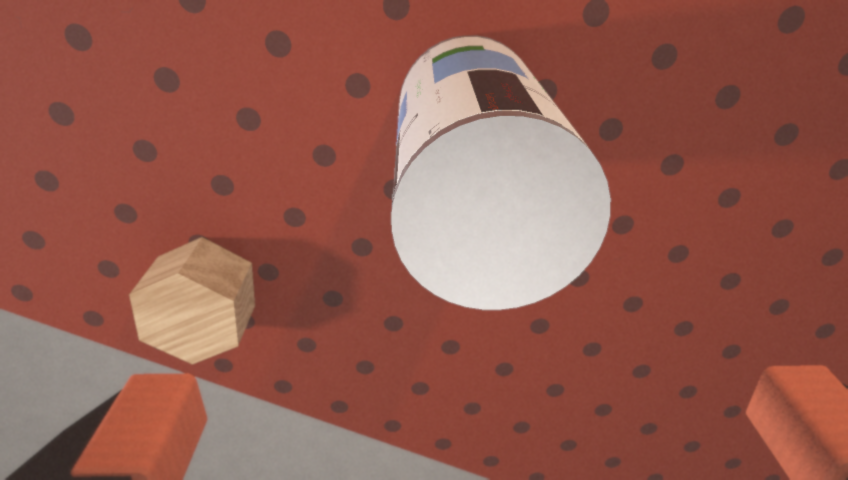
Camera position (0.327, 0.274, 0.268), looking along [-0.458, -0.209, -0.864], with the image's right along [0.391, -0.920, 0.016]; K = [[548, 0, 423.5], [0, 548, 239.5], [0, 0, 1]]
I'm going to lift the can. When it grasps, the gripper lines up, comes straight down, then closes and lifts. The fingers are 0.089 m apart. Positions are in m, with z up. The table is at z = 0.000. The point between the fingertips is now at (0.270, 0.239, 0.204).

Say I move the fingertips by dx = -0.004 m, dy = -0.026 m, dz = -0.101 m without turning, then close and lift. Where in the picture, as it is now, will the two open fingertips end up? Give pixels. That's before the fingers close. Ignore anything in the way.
(380, 198) and (646, 196)

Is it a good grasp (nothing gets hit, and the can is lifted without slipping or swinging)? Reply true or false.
true
